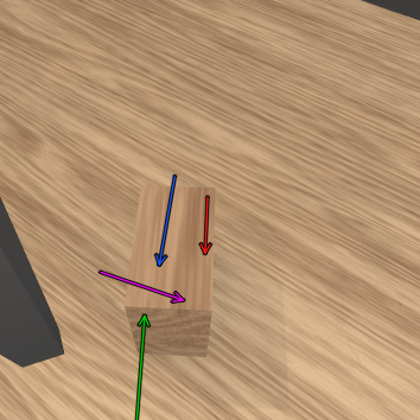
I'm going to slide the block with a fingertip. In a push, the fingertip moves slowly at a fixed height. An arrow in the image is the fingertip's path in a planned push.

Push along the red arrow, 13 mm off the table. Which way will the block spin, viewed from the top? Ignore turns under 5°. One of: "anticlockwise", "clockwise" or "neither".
clockwise
